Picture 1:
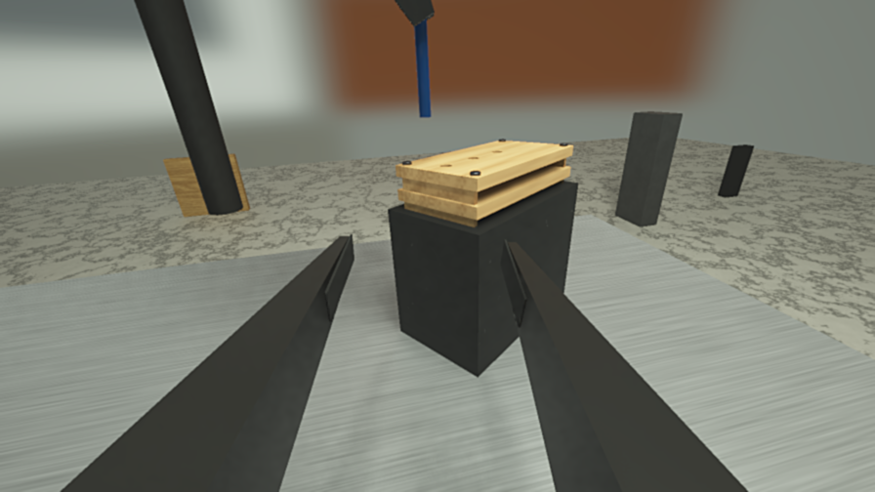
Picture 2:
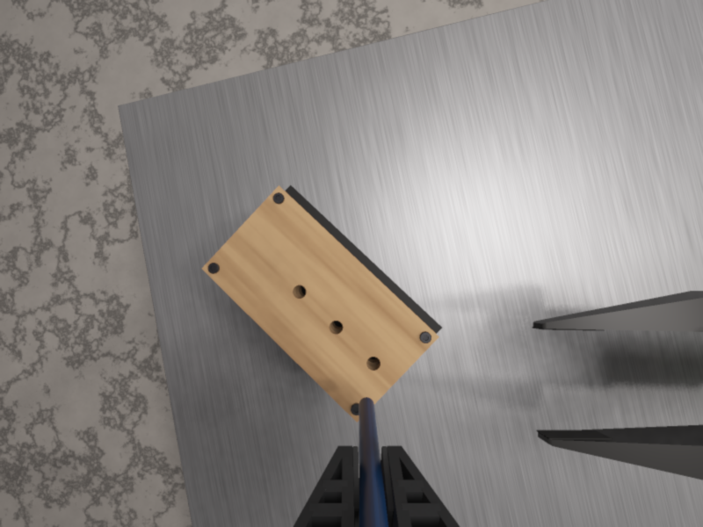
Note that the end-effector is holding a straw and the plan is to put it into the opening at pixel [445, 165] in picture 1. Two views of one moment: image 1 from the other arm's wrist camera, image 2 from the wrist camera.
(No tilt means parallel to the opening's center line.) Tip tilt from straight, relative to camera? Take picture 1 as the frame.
2° away from the camera.
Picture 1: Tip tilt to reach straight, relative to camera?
2° toward the camera.
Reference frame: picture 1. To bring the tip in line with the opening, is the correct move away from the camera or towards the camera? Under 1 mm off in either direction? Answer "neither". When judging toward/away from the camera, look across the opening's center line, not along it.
Towards
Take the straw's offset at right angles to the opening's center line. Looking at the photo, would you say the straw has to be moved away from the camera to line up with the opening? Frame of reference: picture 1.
No
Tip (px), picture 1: x=425, y=117
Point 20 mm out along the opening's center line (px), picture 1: x=444, y=133
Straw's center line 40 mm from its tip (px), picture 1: x=421, y=41
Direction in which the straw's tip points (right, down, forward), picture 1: [0.04, 0.90, 0.44]
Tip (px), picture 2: x=366, y=404
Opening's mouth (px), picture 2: x=373, y=363
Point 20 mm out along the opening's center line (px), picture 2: x=374, y=374
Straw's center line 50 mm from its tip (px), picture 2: x=370, y=465
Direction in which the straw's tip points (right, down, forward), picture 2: [0.04, 0.03, 1.00]
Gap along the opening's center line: 29.4 mm
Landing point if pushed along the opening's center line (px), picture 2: x=367, y=384
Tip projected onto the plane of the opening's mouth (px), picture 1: x=427, y=165
